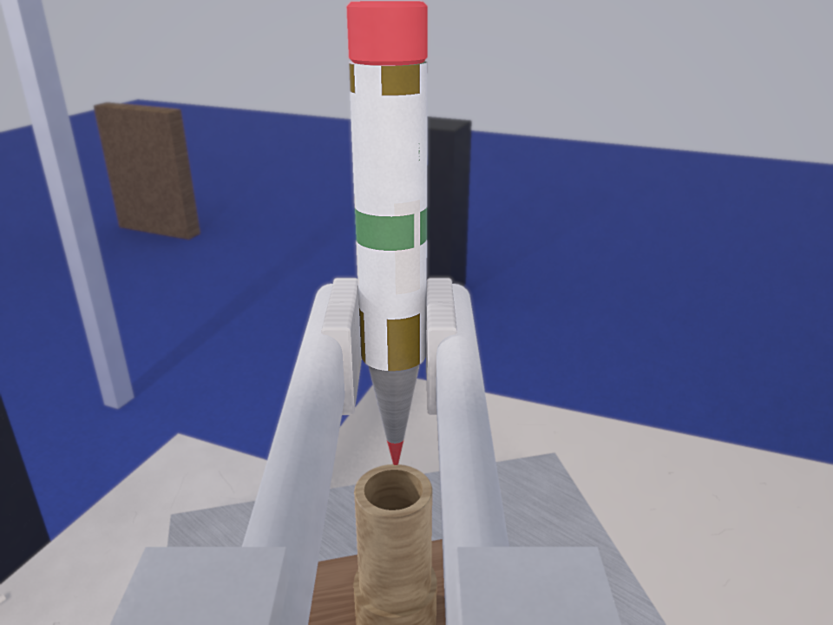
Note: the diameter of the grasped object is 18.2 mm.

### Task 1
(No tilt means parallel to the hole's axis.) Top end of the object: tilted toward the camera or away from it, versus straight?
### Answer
Away

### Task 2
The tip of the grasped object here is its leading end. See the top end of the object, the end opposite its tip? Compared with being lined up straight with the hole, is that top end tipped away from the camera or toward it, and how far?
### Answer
Away from the camera, 2 degrees.

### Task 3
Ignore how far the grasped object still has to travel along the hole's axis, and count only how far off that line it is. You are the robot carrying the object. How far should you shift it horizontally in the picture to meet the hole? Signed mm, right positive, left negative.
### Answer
-0.9 mm

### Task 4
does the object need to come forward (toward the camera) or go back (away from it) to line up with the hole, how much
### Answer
back, 9.1 mm

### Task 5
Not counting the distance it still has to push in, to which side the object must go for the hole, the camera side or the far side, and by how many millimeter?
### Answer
To the far side, 9.1 mm.

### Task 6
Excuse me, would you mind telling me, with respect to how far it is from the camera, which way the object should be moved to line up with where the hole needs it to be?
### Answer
Farther from the camera
